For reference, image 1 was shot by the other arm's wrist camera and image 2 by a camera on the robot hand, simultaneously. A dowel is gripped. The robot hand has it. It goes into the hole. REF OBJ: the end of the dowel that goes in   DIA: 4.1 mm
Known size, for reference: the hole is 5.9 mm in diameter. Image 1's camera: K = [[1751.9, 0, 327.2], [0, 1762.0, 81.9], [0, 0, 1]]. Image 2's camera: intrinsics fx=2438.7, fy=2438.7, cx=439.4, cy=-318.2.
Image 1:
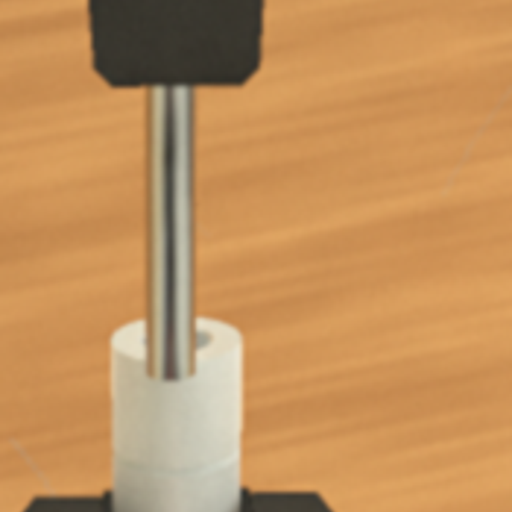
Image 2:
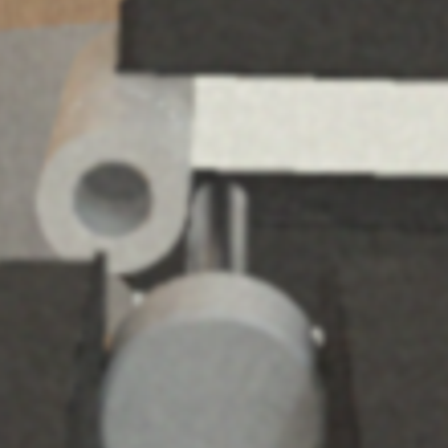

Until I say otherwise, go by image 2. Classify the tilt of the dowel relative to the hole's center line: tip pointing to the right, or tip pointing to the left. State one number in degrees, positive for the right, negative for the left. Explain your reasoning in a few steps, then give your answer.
Tip at [219, 207]
30 mm back along its center line: [213, 368]
If it were straight, that would be at [213, 368]
The difference has a component of 0.0 px to the right
At about 16.17 px/mm, that's 0.0 / 16.17 = 0.0 mm
Its tail end leans asin(0.0 / 30) = 0° that way
Final answer: 0
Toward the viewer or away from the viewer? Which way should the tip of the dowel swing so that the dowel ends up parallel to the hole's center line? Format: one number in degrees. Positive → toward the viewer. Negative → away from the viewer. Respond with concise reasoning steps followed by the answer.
If it were straight, the dowel would be seen about 19° from end-on
It's seen about 19° from end-on
Its tail end leans 19 - 19 = 0°
Final answer: 0
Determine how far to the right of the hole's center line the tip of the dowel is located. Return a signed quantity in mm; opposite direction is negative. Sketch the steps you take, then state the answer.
Tip at [219, 207], hole at [112, 201]
Gap along the axis ≈ 0.1 mm
Pushed straight in, it lands at [219, 207]
Its miss has a component of 107.4 px to the right
Scale that way ≈ 13.56 px/mm
Offset = 107.4 / 13.56 = 7.9 mm
Final answer: 7.9
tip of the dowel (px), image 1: [170, 371]
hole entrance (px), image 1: [176, 338]
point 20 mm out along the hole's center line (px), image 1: [176, 110]
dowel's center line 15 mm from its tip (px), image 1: [170, 193]
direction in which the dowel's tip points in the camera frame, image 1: [-0.02, 0.98, 0.21]
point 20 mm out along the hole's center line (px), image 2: [95, 301]
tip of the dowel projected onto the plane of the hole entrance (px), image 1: [170, 373]
